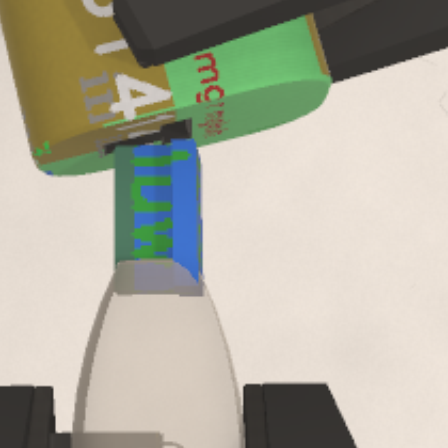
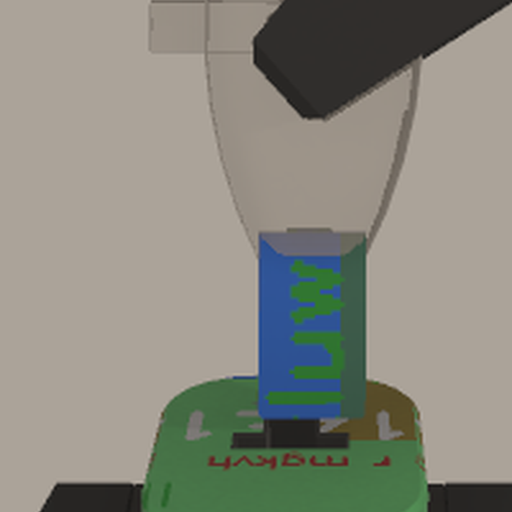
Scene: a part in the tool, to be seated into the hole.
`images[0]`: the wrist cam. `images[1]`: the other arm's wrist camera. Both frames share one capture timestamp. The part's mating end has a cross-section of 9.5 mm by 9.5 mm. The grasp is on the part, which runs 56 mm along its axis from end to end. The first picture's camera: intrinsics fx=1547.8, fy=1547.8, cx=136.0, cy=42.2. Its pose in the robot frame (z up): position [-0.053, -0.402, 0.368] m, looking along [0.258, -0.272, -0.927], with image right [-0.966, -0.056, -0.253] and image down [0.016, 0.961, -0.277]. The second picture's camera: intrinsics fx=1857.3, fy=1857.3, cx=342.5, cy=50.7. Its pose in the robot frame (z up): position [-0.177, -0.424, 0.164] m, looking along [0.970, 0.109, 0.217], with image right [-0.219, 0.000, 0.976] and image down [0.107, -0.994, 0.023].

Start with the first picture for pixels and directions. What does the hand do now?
Tilt the part's back end 14° right, pivoting on its tip. Roll it 4° clockwise, as seen from its back end. Shift the part 0.07 cm left and 0.16 cm away from the camera. Then slide it straight in.
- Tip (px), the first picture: x=157, y=148
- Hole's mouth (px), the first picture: x=148, y=138
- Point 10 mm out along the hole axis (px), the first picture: x=169, y=221
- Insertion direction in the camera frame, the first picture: [-0.24, -0.93, 0.27]
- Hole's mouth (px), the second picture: x=291, y=426
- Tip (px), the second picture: x=309, y=411
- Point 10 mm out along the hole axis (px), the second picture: x=291, y=322
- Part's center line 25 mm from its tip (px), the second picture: x=311, y=136
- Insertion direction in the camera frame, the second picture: [0.00, 0.98, 0.19]
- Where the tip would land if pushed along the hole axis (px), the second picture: x=309, y=429
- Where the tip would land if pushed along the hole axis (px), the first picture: x=153, y=134
